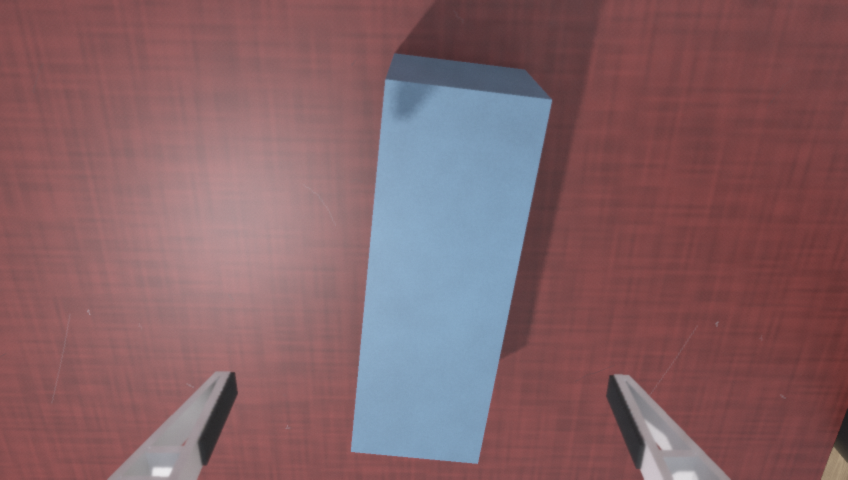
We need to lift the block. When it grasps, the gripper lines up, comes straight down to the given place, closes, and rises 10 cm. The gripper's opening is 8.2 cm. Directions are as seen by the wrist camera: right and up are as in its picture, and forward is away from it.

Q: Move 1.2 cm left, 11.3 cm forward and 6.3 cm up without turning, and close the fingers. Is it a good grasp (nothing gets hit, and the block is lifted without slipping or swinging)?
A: No

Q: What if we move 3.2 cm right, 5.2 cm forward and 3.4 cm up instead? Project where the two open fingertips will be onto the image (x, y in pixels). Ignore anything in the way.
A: (393, 230) and (662, 232)
